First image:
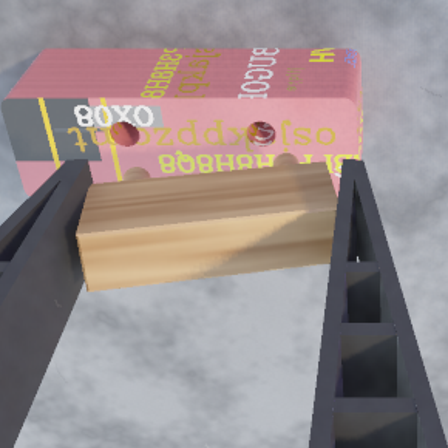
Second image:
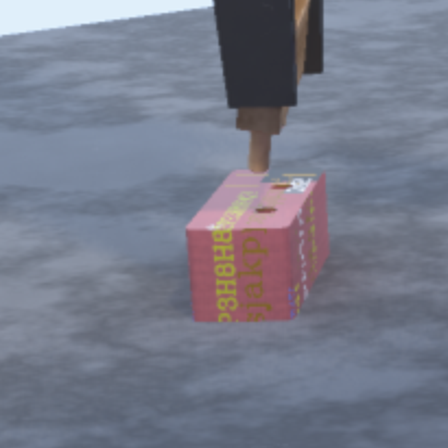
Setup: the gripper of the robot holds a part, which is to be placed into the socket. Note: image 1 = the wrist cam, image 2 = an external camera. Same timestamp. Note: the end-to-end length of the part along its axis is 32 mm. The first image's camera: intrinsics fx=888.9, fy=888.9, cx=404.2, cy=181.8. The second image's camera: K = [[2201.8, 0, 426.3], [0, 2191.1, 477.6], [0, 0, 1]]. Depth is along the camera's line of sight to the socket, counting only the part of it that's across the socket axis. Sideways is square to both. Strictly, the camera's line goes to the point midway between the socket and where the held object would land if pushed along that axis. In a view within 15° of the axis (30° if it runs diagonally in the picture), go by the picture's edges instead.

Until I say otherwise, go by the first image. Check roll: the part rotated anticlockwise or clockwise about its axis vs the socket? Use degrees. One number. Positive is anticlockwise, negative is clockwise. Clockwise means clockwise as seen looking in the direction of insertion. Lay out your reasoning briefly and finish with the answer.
Across its leading end, its midline runs from [123, 179] to [298, 162]
Matched to the socket, that would run from [123, 179] to [298, 162]
So it's rolled about 0°
Answer: 0
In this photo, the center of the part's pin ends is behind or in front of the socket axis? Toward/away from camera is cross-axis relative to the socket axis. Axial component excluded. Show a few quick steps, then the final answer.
The first image: leading end at [212, 171], socket at [193, 134]
The second image: leading end at [267, 147], socket at [273, 198]
Let g be the gap along the axis, d the offset away from the first image's camera, and s the offset to the right in the first image
s ≈ 6.0 mm
In the first image it looks 5.4 mm out along the axis: 0.55 g + 0.83 d - 0.02 s = 5.4
In the second image it looks 12.7 mm out along the axis: 0.98 g + 0.11 d - 0.17 s = 12.7
Solving: g = 14.3 mm, d = -2.8 mm
Answer: In front
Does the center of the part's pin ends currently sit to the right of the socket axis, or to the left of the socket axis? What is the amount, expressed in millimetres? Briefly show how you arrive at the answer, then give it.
Leading end at [212, 171], socket at [193, 134]
Gap along the axis ≈ 14.4 mm
Pushed straight in, it lands at [225, 132]
Its miss has a component of 29.8 px to the right
Scale that way ≈ 4.95 px/mm
Offset = 29.8 / 4.95 = 6.0 mm
Answer: Right, 6.0 mm
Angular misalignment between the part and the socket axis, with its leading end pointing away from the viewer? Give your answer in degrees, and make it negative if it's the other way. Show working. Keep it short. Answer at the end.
Leading end at [212, 171]
30 mm back along its center line: [214, 242]
If it were straight, that would be at [180, 270]
The difference has a component of 32.5 px toward the viewer
At about 4.68 px/mm, that's 32.5 / 4.68 = 6.9 mm
Its rear end leans asin(6.9 / 30) = 13° that way, so its leading end points away from the viewer
Answer: 13
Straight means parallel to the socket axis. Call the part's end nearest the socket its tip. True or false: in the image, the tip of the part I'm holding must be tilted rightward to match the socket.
True
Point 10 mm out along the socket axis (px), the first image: [183, 160]
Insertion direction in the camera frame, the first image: [0.00, -0.56, 0.83]
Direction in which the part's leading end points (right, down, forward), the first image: [-0.21, -0.40, 0.89]
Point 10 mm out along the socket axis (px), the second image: [271, 159]
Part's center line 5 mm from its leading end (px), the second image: [268, 128]
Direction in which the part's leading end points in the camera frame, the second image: [-0.11, 0.84, 0.53]
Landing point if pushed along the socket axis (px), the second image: [270, 204]
